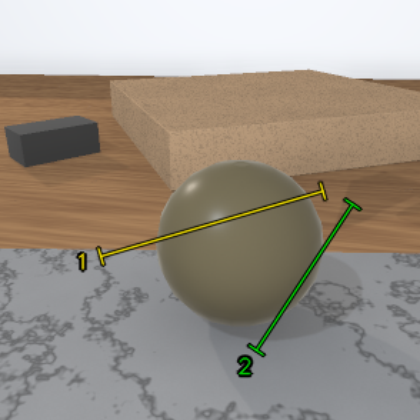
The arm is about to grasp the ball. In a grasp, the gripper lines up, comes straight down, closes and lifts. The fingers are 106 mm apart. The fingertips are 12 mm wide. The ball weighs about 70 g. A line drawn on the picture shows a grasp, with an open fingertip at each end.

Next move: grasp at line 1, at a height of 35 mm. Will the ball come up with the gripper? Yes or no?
Yes
